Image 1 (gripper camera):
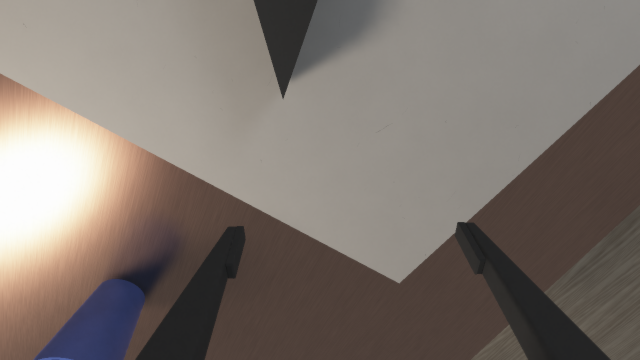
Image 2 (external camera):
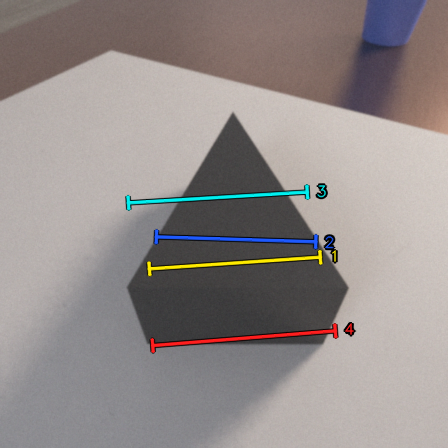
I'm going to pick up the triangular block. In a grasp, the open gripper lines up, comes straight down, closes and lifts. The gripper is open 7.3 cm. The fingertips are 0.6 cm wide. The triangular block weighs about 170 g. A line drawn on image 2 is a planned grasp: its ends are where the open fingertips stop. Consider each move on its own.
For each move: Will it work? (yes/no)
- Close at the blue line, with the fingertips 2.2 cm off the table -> yes
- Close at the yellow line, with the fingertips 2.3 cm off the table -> yes
